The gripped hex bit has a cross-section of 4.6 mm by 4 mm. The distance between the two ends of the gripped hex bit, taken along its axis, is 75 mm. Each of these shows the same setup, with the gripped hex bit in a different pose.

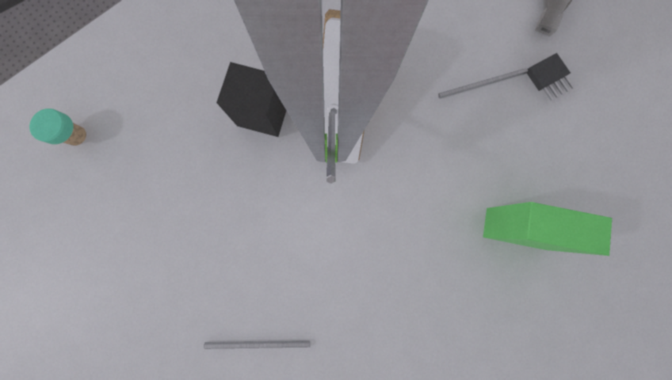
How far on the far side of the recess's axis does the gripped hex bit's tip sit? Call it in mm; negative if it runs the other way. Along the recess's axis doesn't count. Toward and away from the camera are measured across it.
-4.4
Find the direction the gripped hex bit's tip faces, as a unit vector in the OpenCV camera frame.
[0.01, -0.56, 0.83]

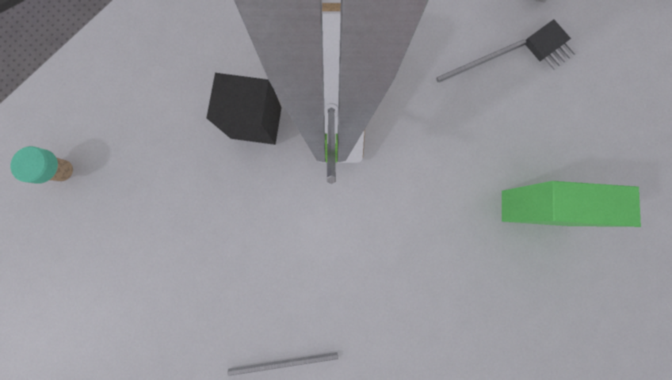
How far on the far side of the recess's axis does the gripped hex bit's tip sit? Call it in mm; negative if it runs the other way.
0.0
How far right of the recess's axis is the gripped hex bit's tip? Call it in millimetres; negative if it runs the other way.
0.0
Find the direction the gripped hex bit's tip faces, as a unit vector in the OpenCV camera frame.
[0.00, -0.56, 0.83]

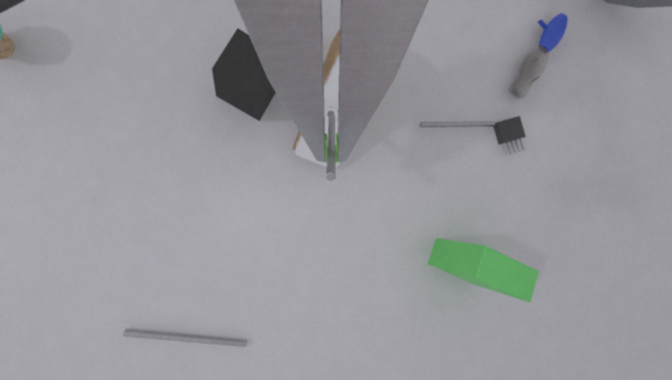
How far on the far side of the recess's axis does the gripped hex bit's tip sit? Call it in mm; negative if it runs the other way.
-1.2
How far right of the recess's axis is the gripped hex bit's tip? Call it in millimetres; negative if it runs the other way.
0.6
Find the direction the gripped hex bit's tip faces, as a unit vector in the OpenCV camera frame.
[0.01, -0.52, 0.86]

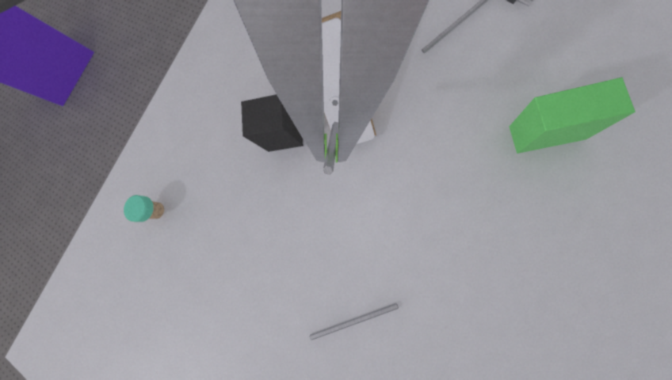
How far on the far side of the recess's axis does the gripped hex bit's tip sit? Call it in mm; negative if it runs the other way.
-1.6
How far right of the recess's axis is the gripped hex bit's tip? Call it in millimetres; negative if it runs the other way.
1.1
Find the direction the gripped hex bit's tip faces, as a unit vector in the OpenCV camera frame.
[0.06, -0.42, 0.90]

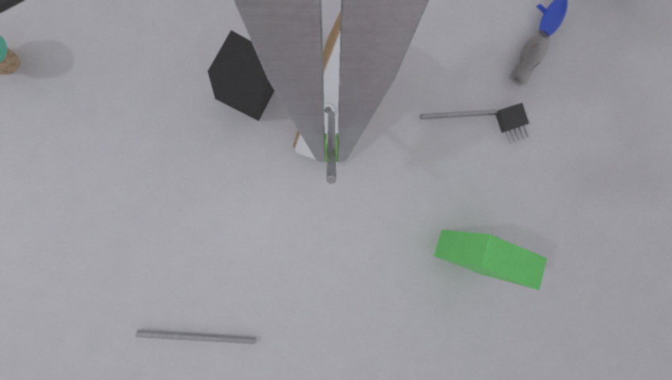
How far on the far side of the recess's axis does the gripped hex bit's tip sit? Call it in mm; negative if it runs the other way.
-2.2
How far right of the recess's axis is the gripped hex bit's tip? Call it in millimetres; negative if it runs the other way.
2.1
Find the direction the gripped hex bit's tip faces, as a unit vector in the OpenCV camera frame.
[0.00, -0.56, 0.83]

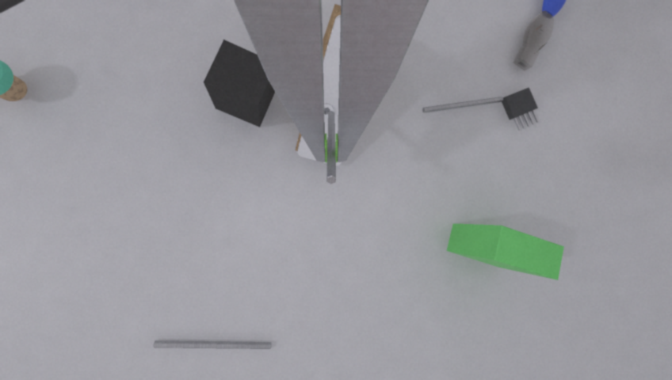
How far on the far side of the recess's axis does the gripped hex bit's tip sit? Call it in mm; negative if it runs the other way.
-2.2
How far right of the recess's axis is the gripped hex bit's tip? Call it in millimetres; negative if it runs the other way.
3.0
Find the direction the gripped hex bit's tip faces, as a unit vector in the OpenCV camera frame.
[0.00, -0.56, 0.83]

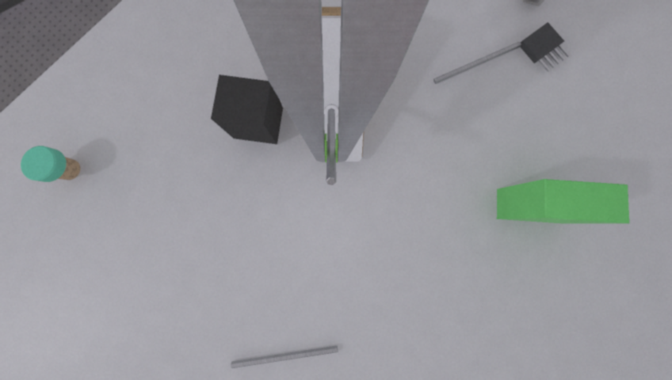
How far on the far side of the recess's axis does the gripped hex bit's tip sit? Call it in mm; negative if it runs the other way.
-4.4
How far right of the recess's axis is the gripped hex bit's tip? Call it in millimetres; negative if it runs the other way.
0.0
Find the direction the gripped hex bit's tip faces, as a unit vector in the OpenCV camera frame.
[0.00, -0.58, 0.81]

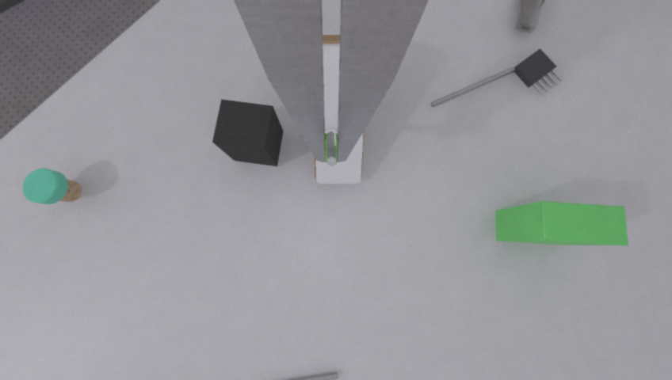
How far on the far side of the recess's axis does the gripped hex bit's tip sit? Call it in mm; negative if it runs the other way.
-2.9
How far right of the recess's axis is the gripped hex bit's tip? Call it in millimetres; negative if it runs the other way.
-0.2
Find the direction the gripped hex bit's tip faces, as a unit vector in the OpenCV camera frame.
[-0.01, -0.29, 0.96]
